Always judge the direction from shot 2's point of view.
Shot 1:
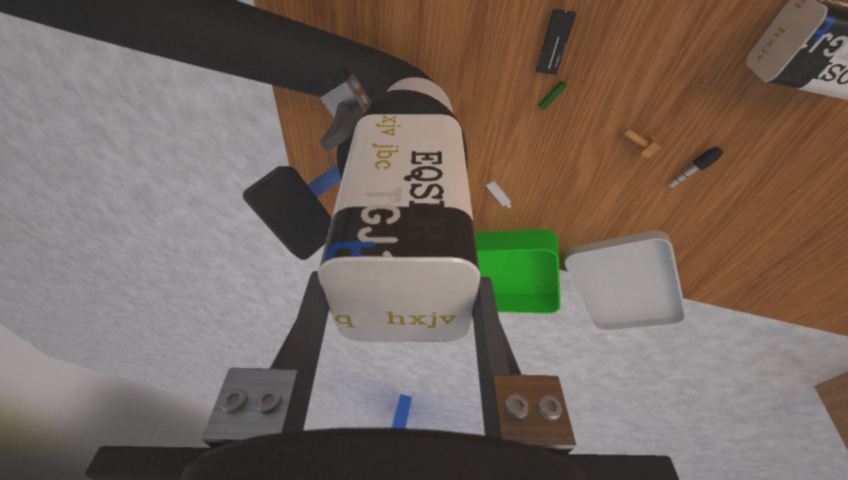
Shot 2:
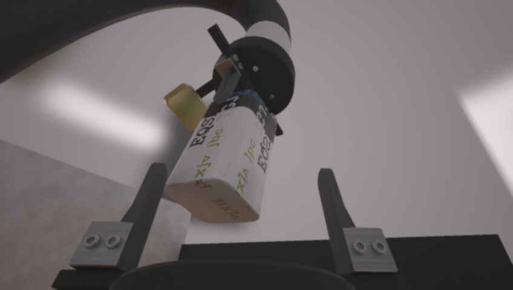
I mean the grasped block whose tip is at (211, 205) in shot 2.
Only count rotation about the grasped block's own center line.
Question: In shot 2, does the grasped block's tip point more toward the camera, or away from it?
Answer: toward
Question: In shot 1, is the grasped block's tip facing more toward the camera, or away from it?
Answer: away
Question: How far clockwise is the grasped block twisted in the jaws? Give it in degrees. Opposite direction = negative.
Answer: 3
